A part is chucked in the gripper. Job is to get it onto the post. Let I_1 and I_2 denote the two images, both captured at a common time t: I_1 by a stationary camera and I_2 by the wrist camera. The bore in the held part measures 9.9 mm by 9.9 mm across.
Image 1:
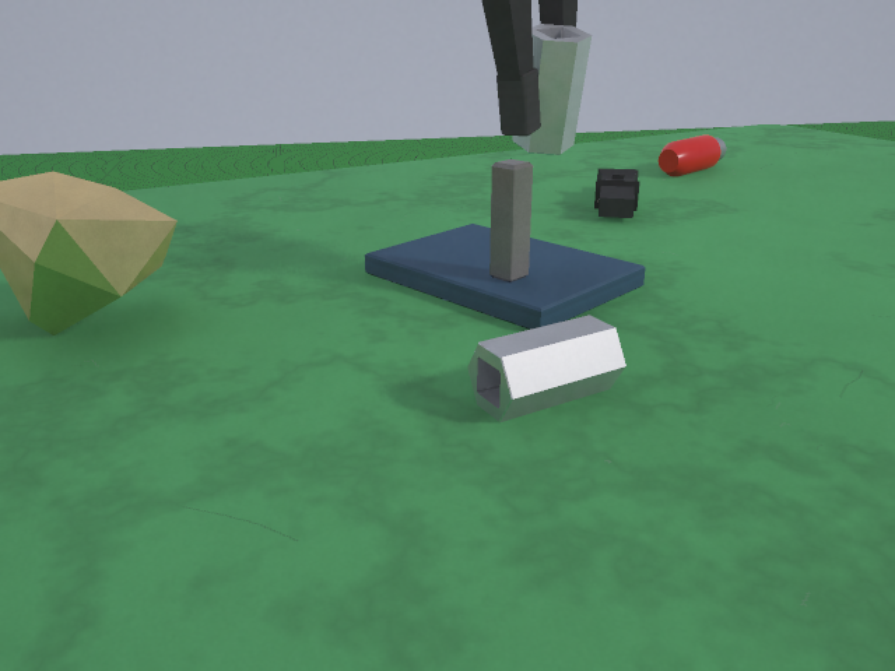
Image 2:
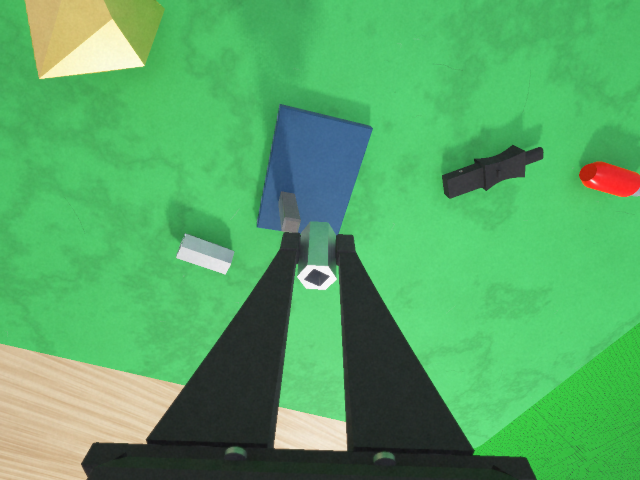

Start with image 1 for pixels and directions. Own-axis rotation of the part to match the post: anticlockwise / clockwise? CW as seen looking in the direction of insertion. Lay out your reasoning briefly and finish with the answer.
Across its leading end, its midline runs from [520, 147] to [565, 140]
Matched to the post, that would run from [525, 150] to [559, 137]
So it's rolled about 18° clockwise
Answer: Anticlockwise
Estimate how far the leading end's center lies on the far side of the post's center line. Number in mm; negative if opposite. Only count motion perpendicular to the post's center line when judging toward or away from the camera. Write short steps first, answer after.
Image 1: leading end at [542, 143], post at [512, 162]
Image 2: leading end at [318, 233], post at [291, 226]
Let g be the gap along the axis, d the offset away from image 1's camera, and s the offset to the right in image 1
s ≈ 9.3 mm
In image 1 it looks 5.8 mm out along the axis: 0.98 g + 0.18 d = 5.8
In image 2 it looks 14.6 mm across the axis (right is positive): 0.95 d + 0.31 s = 14.6
Solving: g = 3.7 mm, d = 12.3 mm
Answer: 12.3
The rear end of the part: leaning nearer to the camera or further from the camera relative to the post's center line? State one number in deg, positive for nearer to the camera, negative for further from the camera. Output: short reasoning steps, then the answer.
If it were straight, the part would be seen about 81° from end-on
It's seen about 68° from end-on
Its rear end leans 81 - 68 = 13° nearer to the camera, so its leading end points further from the camera
Answer: 13
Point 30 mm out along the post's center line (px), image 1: [515, 58]
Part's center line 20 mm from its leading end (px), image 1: [551, 81]
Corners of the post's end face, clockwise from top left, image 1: [494, 162], [511, 158], [530, 161], [514, 165]
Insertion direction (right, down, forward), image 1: [0.01, 0.91, 0.41]
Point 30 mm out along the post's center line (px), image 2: [296, 256]
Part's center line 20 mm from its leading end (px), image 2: [317, 257]
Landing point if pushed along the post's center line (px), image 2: [317, 229]
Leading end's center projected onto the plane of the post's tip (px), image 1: [542, 155]
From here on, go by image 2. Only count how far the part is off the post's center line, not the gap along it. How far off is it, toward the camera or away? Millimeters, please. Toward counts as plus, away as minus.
-6.0 mm
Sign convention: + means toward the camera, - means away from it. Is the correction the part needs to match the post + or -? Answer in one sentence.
The correction is +.
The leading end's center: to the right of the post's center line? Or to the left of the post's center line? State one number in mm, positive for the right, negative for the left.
14.2
